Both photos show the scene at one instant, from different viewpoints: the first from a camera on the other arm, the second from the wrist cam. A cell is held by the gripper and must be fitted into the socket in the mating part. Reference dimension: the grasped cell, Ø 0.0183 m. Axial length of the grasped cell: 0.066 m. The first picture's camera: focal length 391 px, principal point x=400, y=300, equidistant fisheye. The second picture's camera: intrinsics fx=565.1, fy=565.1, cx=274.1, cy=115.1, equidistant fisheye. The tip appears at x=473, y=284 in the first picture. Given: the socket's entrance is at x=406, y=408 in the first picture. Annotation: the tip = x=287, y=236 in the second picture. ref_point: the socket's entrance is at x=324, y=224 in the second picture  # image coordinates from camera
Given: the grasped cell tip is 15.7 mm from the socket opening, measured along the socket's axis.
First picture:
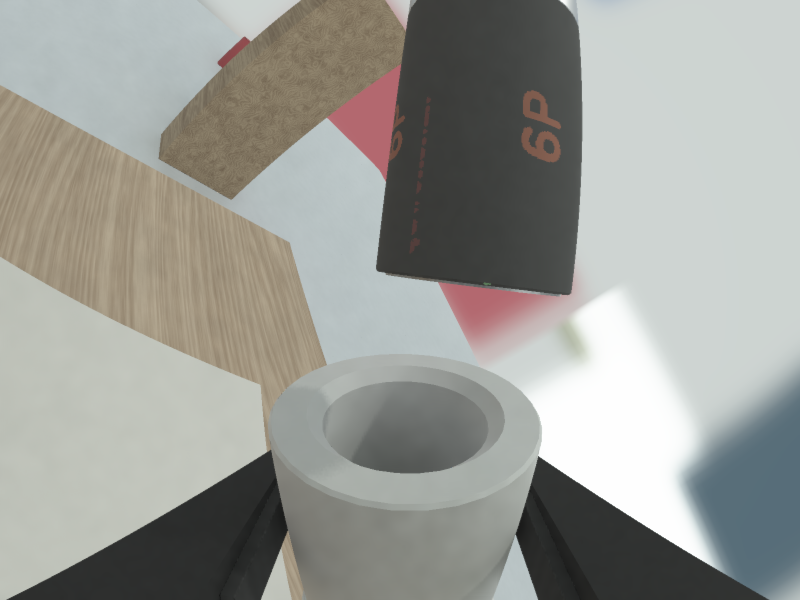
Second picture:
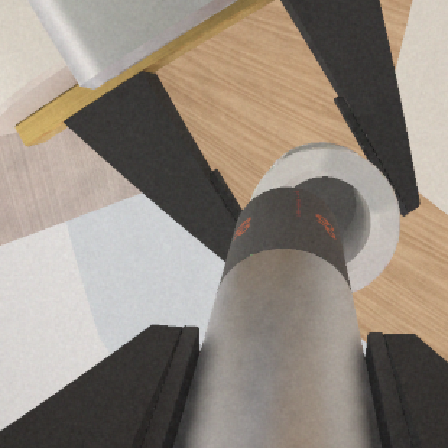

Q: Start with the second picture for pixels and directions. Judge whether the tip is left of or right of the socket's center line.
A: Left

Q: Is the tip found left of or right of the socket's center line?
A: Left

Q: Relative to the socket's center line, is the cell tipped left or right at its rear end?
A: Right

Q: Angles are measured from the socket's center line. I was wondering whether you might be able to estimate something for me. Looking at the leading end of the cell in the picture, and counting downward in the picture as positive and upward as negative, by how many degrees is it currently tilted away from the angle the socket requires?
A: -12.7°

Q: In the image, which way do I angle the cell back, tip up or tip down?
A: Tip down
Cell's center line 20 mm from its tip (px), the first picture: x=490, y=87
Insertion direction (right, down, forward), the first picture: [-0.02, 0.96, 0.28]
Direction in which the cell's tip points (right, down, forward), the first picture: [-0.11, 0.99, 0.08]
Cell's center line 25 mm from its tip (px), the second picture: x=284, y=303
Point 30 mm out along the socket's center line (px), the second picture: x=328, y=251
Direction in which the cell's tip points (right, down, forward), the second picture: [0.03, -0.16, 0.99]
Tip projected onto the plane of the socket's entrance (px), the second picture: x=290, y=224
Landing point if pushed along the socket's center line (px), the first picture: x=459, y=425
